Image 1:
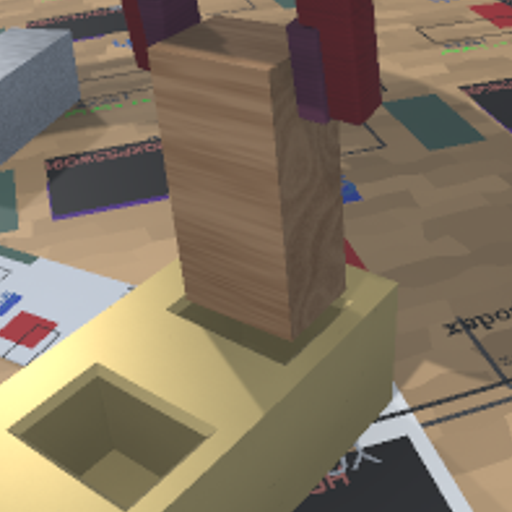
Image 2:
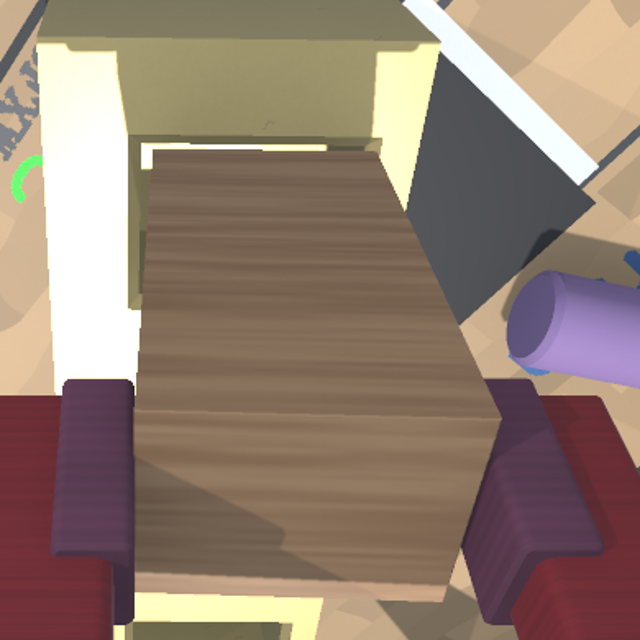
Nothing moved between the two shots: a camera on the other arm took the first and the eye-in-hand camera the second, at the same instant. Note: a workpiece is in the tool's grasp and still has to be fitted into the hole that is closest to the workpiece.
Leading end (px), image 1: [266, 295]
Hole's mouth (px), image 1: [258, 306]
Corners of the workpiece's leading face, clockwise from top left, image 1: [186, 300], [243, 254], [346, 290], [292, 342]
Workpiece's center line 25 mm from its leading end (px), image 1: [257, 210]
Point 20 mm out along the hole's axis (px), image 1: [254, 241]
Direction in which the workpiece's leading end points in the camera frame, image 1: [0.10, 0.87, 0.48]
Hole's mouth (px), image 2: [246, 229]
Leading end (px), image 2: [257, 226]
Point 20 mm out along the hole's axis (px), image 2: [260, 287]
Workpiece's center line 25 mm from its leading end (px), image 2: [268, 303]
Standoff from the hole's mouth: 0.3 cm
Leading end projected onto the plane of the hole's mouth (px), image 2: [255, 219]
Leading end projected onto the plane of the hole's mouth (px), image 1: [266, 304]
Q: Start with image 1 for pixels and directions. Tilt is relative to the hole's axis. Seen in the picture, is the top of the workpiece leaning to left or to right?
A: left
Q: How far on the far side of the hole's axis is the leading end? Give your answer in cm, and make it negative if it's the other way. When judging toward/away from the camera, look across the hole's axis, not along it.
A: 0.1
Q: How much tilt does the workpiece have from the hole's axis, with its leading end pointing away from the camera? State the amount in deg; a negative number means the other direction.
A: -1
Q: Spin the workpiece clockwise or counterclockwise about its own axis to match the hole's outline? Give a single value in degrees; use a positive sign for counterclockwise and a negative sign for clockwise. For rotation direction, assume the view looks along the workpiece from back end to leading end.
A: -1
